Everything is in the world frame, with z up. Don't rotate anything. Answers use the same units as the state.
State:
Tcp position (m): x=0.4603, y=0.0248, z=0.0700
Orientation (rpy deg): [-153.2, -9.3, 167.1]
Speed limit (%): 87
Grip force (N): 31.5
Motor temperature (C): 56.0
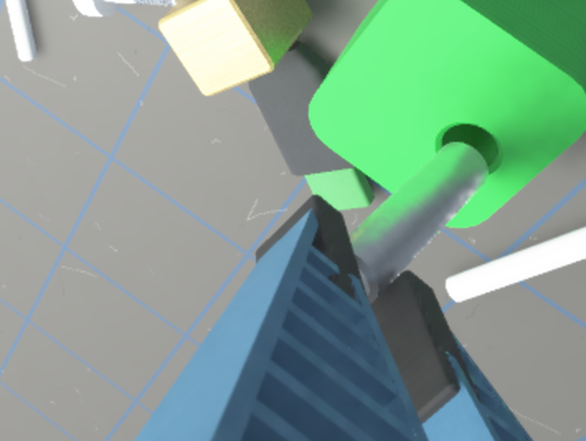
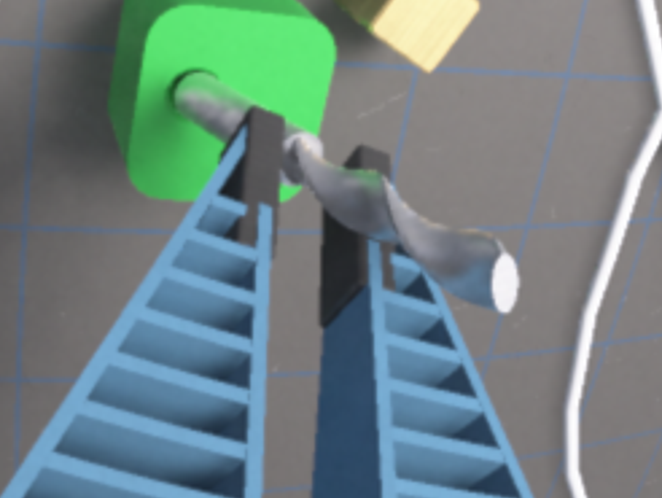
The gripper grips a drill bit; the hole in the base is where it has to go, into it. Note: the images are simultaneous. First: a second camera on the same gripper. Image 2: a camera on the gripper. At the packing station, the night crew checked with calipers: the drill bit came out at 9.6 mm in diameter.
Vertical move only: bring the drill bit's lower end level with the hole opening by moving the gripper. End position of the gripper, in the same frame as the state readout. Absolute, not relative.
x=0.4603, y=0.0248, z=0.0676

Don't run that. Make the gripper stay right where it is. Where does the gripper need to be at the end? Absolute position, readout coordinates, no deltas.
x=0.4603, y=0.0248, z=0.0700

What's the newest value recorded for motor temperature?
56.0 C
